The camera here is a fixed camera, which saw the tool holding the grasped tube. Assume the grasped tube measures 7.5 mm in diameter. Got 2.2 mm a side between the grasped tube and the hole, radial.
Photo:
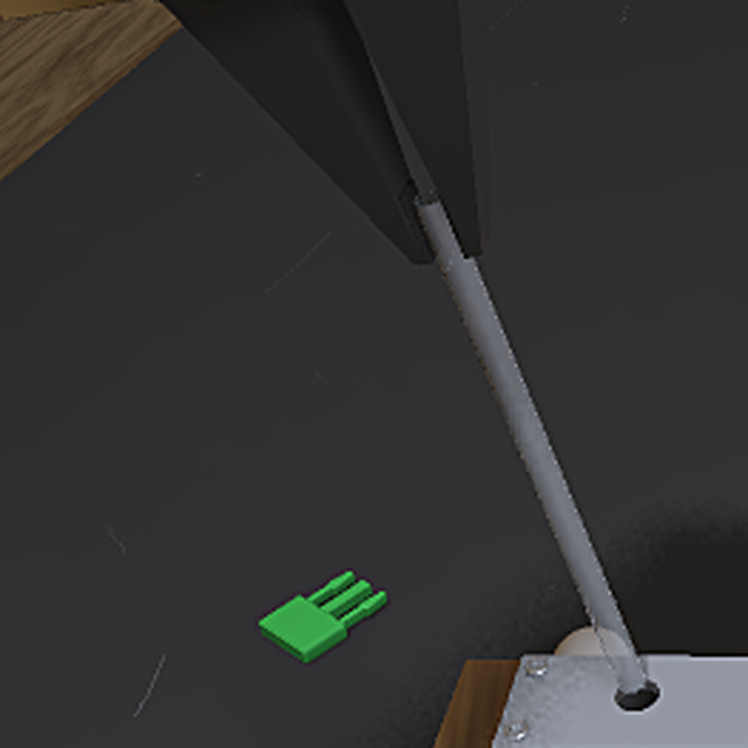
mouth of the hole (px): [637, 695]
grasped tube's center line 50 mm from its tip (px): [575, 545]
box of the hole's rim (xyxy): [614, 679, 659, 711]
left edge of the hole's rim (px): [614, 700]
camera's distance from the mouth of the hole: 51.9 cm
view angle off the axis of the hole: 45°
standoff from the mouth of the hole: 4 mm
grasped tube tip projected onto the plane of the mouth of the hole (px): [634, 692]
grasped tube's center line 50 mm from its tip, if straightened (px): [609, 544]
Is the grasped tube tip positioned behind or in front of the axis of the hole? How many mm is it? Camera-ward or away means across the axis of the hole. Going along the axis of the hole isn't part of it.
behind, 1 mm
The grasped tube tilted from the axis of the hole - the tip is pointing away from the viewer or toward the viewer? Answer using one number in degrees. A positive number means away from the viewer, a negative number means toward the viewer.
-3
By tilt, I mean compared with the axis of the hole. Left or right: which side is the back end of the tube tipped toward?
Left
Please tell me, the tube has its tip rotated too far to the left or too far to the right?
Too far to the right.
